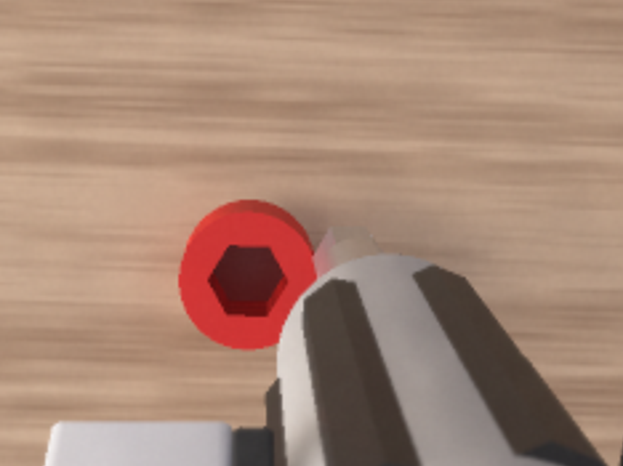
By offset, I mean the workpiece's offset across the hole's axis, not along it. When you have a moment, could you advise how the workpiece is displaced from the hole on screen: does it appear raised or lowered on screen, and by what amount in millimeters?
Raised, 2 mm
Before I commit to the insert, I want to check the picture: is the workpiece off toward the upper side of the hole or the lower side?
It's off toward the upper side in the picture.
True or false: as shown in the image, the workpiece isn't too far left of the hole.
True
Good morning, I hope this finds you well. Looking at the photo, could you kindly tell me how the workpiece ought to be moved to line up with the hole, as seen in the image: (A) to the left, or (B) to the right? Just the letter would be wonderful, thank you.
A
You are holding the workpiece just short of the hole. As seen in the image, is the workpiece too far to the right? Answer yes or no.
Yes
